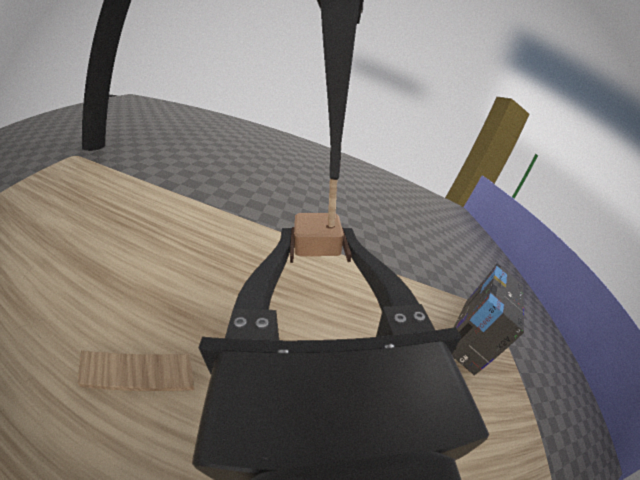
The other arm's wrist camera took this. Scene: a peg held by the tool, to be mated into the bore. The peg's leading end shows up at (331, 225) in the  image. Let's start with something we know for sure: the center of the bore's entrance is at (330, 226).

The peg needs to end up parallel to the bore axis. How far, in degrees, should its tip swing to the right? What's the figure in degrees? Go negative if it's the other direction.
-1

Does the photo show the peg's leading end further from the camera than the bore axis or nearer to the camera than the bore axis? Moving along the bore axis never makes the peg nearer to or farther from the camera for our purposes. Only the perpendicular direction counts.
Nearer

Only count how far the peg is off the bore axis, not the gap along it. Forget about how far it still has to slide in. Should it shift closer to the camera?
No

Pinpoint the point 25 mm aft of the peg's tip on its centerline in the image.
(333, 188)

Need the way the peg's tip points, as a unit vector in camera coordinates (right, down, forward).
[-0.02, 0.83, 0.56]

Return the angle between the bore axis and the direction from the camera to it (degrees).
60°

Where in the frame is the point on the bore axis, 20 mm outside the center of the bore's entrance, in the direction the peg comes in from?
(331, 197)

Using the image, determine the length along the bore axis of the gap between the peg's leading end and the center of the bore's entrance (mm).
2.6 mm

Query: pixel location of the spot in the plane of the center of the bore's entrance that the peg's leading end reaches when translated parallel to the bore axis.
(331, 228)

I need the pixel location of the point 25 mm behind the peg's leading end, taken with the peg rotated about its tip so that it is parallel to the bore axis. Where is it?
(333, 188)

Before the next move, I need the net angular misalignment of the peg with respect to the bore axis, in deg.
2°
